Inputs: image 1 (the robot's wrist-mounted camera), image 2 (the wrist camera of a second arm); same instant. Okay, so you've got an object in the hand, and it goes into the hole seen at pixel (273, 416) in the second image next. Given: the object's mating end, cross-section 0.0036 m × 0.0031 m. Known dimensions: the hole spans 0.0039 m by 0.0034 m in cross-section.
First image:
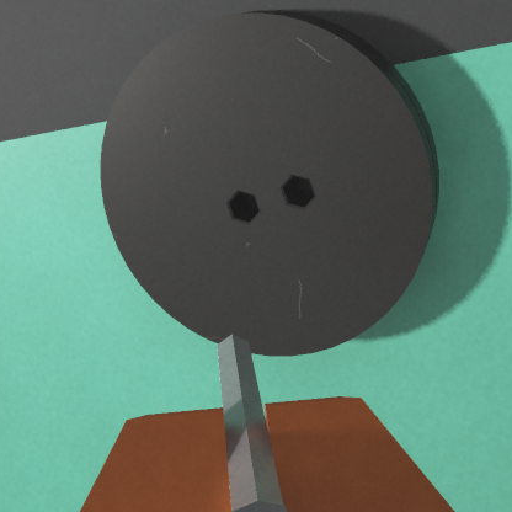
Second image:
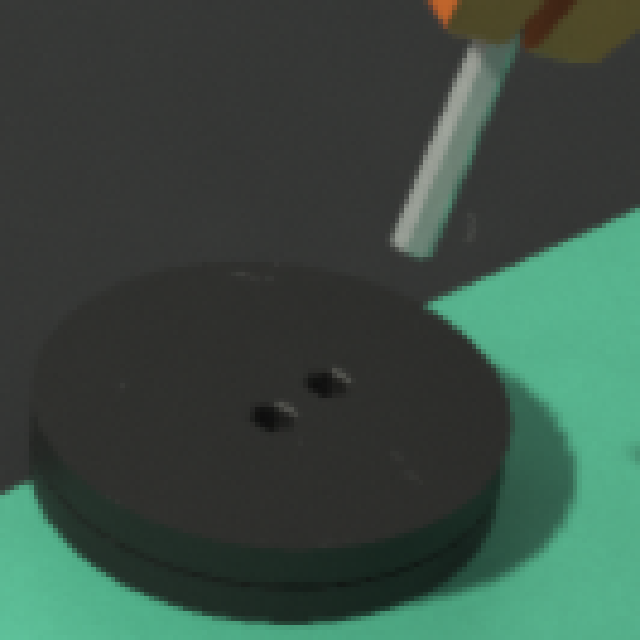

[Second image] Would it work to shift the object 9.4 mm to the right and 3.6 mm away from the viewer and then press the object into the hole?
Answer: Not yet. That move goes the wrong way. Swing the object's tail end 14 degrees to the left and 19 degrees toward the viewer, pivoting on its leading end. Twist it 15 degrees anticlockwise, as seen from its tail end. Move the object 9.4 mm to the left and 3.6 mm away from the viewer. Then slide it straight in.
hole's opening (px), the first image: (243, 207)
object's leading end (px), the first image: (233, 351)
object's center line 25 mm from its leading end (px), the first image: (251, 474)
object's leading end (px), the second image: (410, 251)
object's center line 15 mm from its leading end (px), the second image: (483, 71)
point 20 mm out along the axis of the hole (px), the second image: (296, 216)
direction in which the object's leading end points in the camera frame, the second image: [-0.33, 0.85, 0.40]
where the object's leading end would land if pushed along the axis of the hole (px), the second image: (378, 455)
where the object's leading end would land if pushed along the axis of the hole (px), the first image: (289, 279)
